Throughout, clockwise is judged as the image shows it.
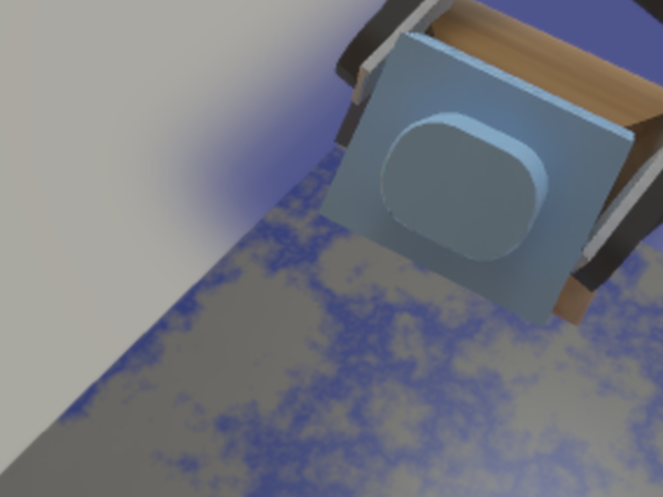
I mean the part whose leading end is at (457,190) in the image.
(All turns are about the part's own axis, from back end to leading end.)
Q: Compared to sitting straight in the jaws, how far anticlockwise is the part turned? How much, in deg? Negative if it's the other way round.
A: 15

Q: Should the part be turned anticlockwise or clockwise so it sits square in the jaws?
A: Clockwise
